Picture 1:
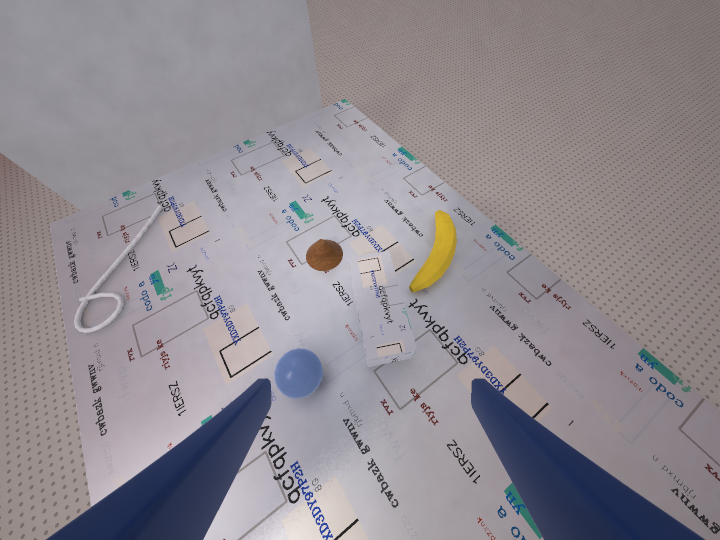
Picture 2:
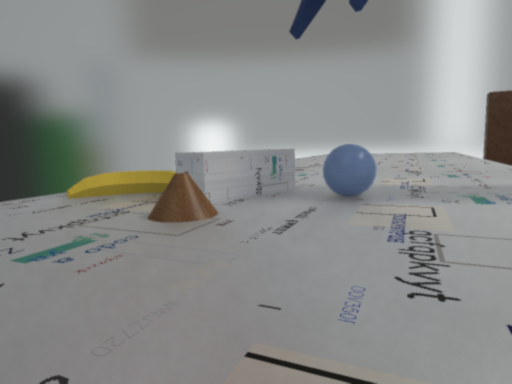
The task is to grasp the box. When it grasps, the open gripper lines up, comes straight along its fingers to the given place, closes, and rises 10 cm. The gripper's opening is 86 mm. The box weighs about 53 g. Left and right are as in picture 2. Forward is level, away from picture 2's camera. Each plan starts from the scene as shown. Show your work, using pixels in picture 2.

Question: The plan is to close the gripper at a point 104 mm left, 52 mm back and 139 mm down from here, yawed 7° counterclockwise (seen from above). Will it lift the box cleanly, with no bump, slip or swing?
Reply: Open fingertips: (198, 163) and (248, 165)
Their height above the table: 30 mm
Way in: clear.
The fingers overlap it by 20 mm from their tips.
Width at the pads: 46 mm
Once gripped, the pads press on it head-on.
Weight: about 53 g
Center of mass: (239, 172)
The pads can hold that.
Answer: Yes.

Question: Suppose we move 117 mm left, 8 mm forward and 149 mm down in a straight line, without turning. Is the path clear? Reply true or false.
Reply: Path of the gripper's tip: (320, 22) to (214, 170)
Height above the table: 169 mm to 20 mm
After 158 mm, a finger hits the box at (256, 150).
Answer: false

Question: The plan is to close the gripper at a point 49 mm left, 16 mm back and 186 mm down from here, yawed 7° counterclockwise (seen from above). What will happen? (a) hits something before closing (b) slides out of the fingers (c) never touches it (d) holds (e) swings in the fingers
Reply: Open fingertips: (253, 200) and (308, 210)
Their height above the table: -17 mm
Way in: a finger hits the table at (263, 184).
Answer: a

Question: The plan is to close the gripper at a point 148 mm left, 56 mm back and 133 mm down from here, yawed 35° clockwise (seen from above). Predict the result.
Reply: Open fingertips: (154, 161) and (184, 157)
Their height above the table: 36 mm
Way in: clear.
The fingers overlap it by 12 mm from their tips.
They meet a corner or a slope.
That's too steep for friction to hold.
Answer: It slips out of the fingers as they lift.

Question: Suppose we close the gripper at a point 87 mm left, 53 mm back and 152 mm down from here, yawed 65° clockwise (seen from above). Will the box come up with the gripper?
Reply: Open fingertips: (208, 182) and (263, 174)
Their height above the table: 17 mm
Way in: a finger hits the box at (285, 149).
Answer: No

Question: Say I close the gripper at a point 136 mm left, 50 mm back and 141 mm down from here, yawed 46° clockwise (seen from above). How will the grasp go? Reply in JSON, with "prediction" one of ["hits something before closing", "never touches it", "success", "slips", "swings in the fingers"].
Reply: Open fingertips: (161, 170) and (204, 164)
Their height above the table: 28 mm
Way in: clear.
The fingers overlap it by 22 mm from their tips.
They meet a corner or a slope.
That's too steep for friction to hold.
Answer: {"prediction": "slips"}
